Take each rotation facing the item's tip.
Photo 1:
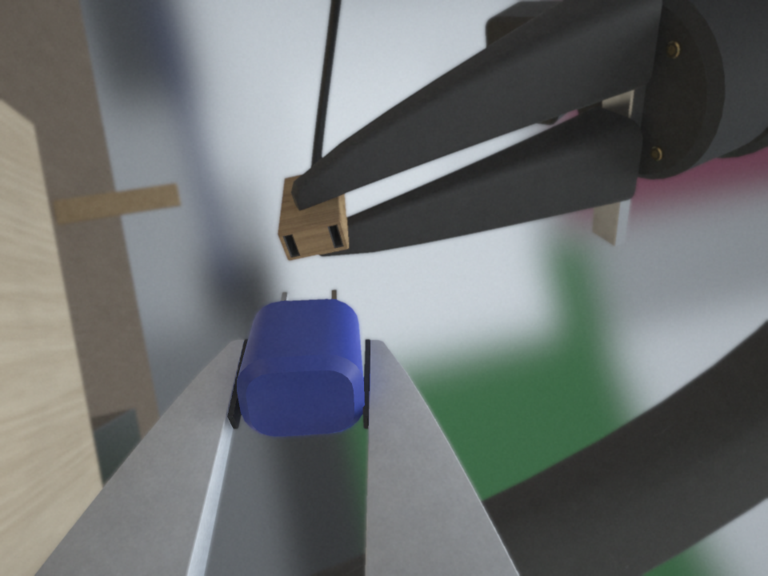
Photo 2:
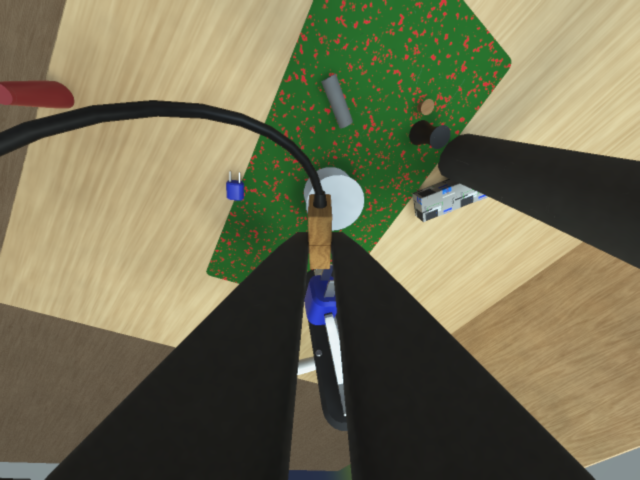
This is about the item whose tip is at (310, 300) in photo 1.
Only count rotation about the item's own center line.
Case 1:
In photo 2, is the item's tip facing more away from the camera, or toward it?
Toward
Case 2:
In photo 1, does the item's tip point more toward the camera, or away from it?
Away
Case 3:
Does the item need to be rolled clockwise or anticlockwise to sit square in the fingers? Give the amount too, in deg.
Anticlockwise, 0.6°
